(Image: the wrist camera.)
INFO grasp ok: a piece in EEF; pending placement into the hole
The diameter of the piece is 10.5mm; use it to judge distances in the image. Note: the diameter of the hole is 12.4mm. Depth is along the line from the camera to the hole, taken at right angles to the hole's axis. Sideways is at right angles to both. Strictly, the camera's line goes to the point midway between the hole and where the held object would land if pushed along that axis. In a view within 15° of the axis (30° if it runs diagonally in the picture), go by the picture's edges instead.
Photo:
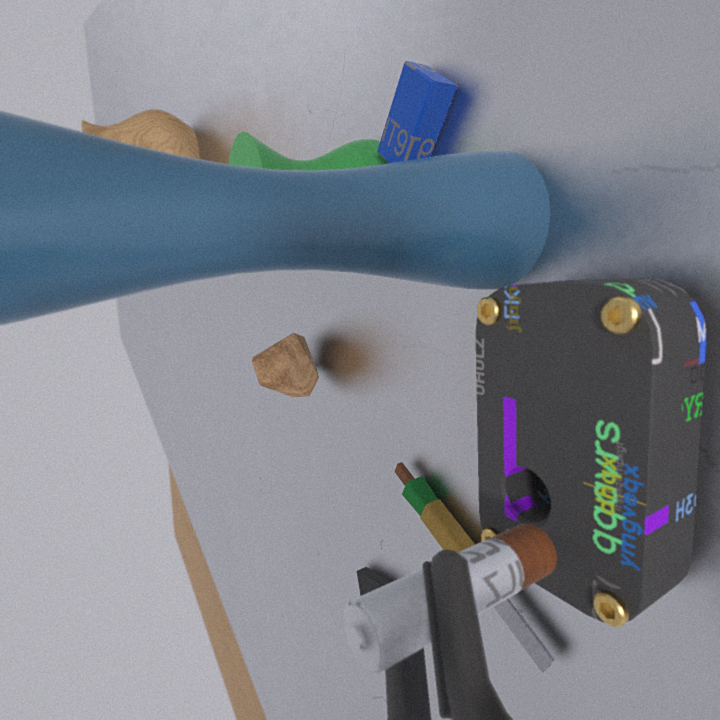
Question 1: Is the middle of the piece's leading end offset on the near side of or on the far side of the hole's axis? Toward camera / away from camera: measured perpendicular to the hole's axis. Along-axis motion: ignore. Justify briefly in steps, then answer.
Tip at (534, 548), hole at (524, 495)
Gap along the axis ≈ 6.2 mm
Pushed straight in, it lands at (553, 538)
Its miss has a component of 3.5 px to the near side
Scale that way ≈ 3.27 px/mm
Offset = 3.5 / 3.27 = 1.1 mm
Answer: Near side
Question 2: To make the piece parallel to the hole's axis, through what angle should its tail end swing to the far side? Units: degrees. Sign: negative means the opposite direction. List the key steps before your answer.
If it were straight, the piece would be seen about 48° from end-on
It's seen about 42° from end-on
Its tail end leans 48 - 42 = 6° to the near side, so its tip points to the far side
Answer: 6
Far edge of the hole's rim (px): (508, 504)
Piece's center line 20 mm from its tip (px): (468, 582)
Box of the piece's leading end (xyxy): [514, 523, 557, 574]
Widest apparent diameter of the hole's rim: 60 px
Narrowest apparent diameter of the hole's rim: 39 px
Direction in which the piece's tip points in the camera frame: [0.82, -0.08, 0.57]
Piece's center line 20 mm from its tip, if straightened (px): (463, 586)
